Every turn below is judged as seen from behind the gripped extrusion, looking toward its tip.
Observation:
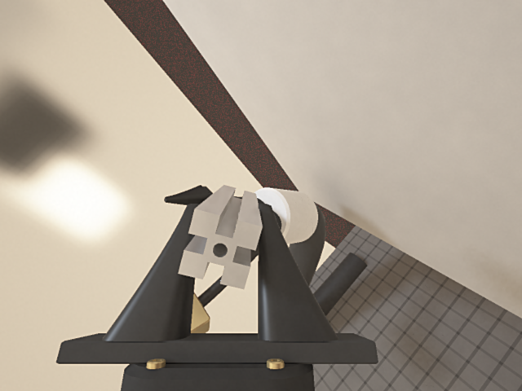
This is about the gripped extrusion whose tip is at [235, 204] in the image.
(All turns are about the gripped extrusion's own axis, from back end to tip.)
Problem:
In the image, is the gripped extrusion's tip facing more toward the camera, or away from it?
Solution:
away

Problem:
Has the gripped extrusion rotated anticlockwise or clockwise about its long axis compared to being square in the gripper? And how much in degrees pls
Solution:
clockwise, 15.9°
